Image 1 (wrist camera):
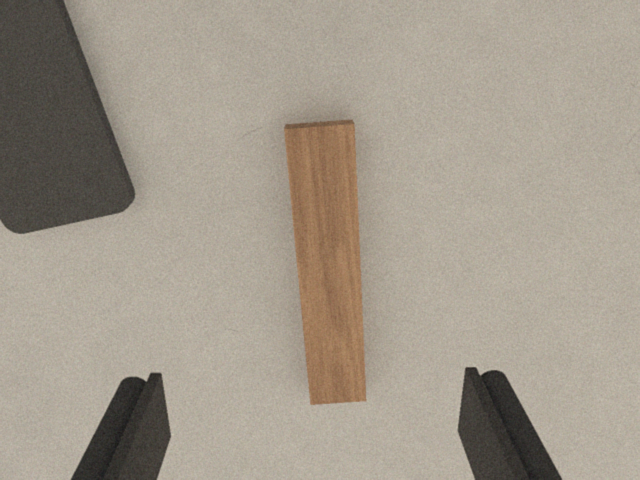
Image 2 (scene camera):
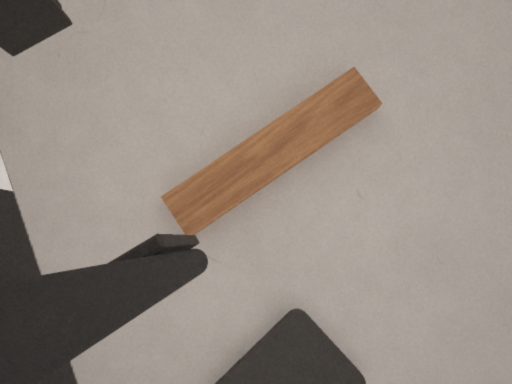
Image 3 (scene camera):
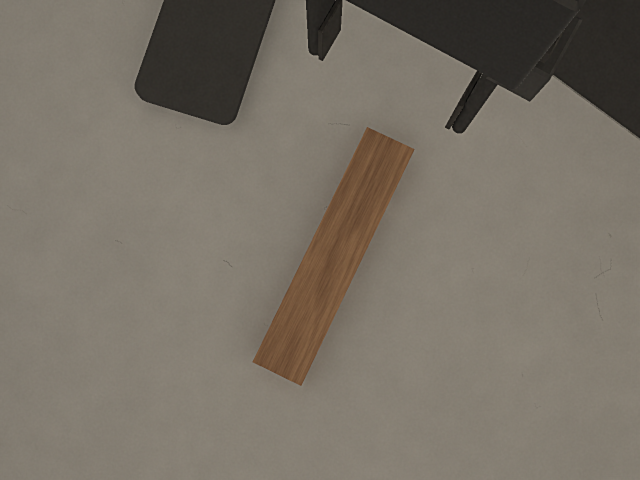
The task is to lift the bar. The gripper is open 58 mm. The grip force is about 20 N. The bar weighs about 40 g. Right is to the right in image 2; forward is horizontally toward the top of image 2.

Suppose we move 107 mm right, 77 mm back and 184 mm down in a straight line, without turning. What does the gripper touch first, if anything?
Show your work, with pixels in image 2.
Path of the gripper's tip: (101, 143) to (358, 316)
Height above the table: 179 mm to -5 mm
After 220 mm, a finger hits the table at (323, 282).
Answer: The table
